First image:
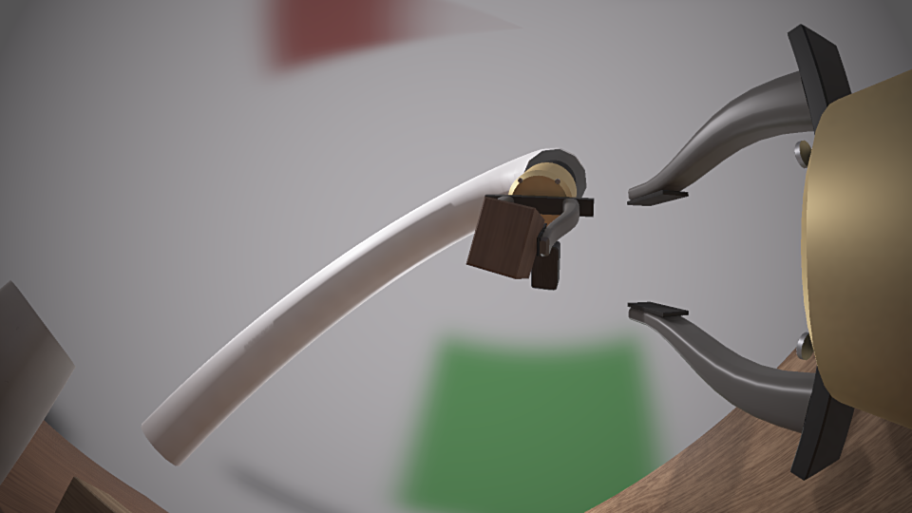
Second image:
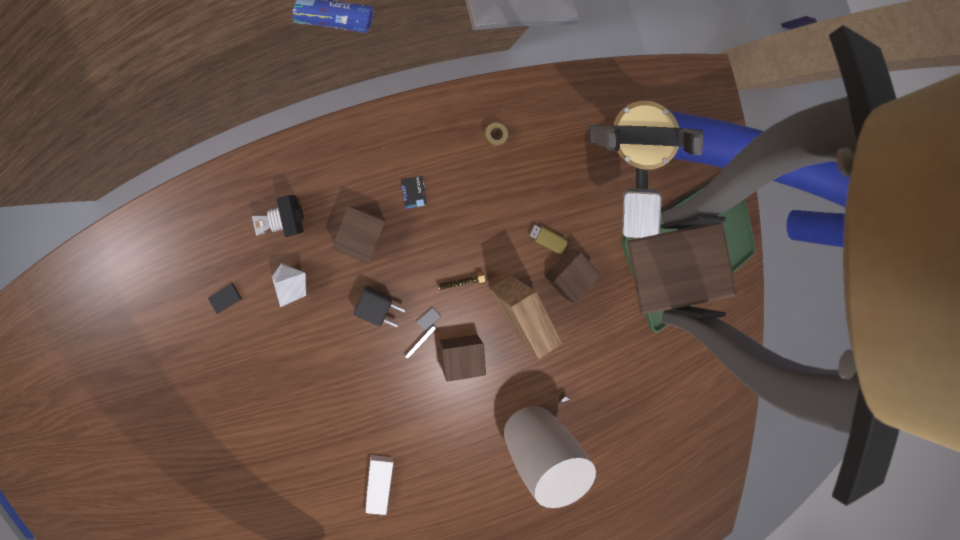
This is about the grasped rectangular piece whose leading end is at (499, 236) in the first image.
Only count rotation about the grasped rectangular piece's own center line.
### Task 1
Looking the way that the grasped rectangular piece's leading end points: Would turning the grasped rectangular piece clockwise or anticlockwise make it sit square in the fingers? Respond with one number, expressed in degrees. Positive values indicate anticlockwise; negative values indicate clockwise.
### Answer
-11
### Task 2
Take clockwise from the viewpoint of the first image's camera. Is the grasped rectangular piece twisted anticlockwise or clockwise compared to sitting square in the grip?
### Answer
Clockwise
